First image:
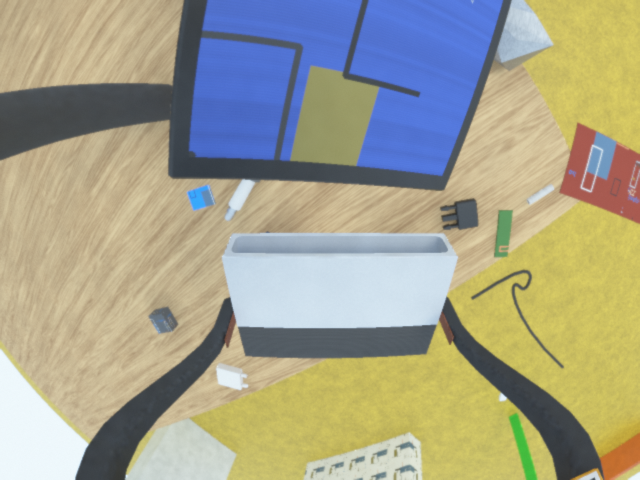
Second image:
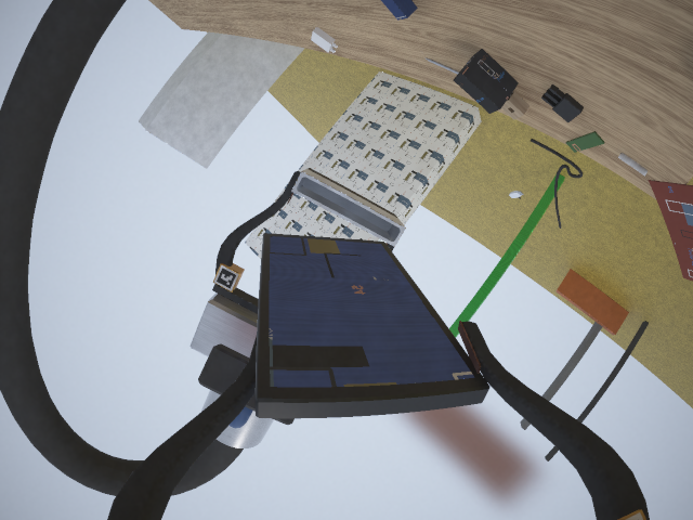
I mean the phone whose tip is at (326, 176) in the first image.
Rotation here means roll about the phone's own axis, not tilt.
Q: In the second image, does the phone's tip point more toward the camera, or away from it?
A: away
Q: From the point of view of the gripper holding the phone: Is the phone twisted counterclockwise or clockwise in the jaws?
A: clockwise
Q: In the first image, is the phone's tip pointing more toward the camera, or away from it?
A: away
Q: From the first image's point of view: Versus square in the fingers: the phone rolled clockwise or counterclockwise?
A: clockwise
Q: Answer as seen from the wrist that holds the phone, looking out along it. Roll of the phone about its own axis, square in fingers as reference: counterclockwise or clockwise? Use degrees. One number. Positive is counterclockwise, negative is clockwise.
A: -10
